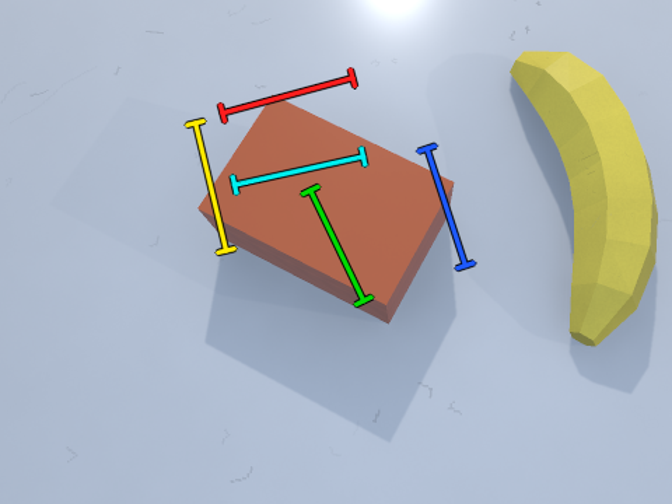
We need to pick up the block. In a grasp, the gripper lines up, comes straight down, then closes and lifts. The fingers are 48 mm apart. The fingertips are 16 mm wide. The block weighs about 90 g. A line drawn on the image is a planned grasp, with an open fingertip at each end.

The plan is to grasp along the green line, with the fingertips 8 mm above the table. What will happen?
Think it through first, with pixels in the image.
Open fingertips: (310, 190) and (363, 300)
Way in: a finger hits the block at (291, 132).
Answer: A finger hits the block on the way in.
